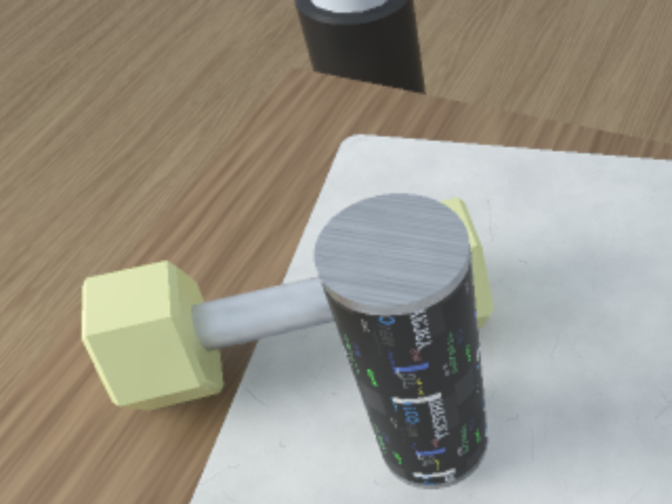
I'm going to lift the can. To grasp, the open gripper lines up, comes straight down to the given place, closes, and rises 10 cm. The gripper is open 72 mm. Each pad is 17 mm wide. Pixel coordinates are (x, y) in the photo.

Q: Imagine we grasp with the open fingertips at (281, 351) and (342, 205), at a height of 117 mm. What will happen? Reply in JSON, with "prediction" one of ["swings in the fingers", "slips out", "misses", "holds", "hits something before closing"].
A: {"prediction": "slips out"}
